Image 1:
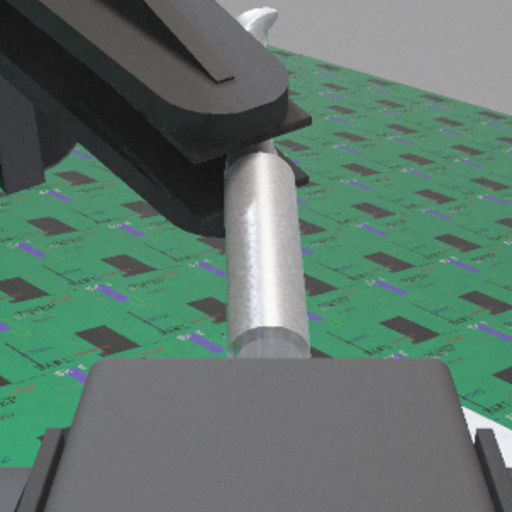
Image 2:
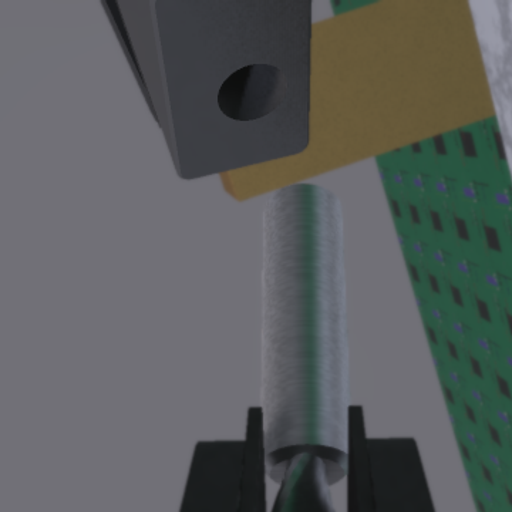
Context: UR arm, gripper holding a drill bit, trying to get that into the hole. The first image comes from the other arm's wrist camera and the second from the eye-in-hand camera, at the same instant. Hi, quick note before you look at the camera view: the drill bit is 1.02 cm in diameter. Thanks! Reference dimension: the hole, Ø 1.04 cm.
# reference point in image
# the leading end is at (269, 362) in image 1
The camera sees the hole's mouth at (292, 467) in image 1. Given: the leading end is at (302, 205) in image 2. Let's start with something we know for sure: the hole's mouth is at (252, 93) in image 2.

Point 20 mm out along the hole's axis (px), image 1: (289, 378)
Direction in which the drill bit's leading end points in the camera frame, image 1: [0.04, 0.71, -0.71]
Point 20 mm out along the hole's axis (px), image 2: (295, 196)
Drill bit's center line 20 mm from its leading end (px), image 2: (304, 332)
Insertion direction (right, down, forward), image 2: [-0.32, -0.83, 0.45]
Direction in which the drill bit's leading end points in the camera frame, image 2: [-0.02, -0.86, 0.52]
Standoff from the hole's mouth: 23.6 mm
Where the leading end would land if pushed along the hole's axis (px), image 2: (250, 80)
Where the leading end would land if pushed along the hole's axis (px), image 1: (269, 465)
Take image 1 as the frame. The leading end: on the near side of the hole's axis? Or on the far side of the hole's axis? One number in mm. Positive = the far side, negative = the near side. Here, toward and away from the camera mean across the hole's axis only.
-0.3
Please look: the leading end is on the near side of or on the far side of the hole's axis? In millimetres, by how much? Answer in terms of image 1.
Near side, 0.3 mm
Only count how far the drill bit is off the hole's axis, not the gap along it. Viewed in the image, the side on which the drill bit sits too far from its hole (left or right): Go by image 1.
Left
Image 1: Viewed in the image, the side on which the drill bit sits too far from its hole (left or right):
Left
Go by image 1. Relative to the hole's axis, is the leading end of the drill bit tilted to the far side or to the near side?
Far side
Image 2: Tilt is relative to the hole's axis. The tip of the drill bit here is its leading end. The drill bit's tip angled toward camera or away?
away
